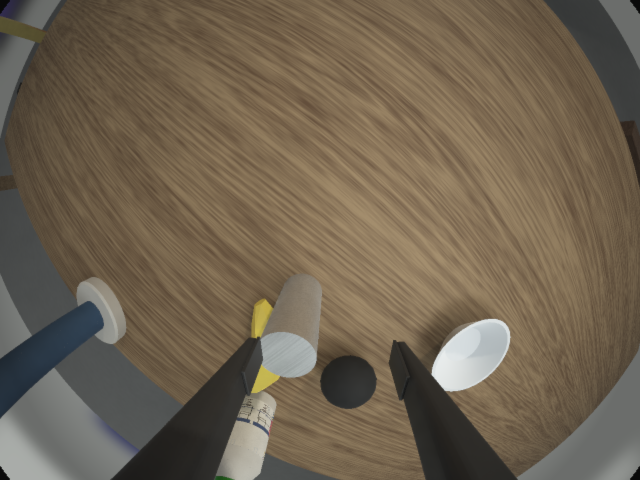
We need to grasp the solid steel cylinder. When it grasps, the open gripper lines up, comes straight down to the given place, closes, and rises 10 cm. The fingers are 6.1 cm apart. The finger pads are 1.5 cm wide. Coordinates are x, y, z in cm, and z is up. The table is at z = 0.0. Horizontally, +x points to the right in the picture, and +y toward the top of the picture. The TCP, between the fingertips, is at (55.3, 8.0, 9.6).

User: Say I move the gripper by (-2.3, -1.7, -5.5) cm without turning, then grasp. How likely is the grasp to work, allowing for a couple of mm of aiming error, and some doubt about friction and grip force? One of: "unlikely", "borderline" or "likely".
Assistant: likely

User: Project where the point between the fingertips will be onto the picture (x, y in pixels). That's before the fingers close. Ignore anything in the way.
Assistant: (293, 320)

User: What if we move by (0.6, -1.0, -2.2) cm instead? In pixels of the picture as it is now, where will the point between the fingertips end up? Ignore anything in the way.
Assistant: (337, 342)

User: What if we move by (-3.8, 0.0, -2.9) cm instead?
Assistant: (262, 318)

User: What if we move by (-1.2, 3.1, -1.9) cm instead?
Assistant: (303, 276)

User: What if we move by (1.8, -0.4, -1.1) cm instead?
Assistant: (361, 344)

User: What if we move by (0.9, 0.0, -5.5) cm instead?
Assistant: (341, 300)

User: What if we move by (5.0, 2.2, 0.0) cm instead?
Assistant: (437, 309)

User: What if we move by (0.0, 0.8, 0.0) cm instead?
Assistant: (326, 339)

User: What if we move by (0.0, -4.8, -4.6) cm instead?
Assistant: (326, 363)
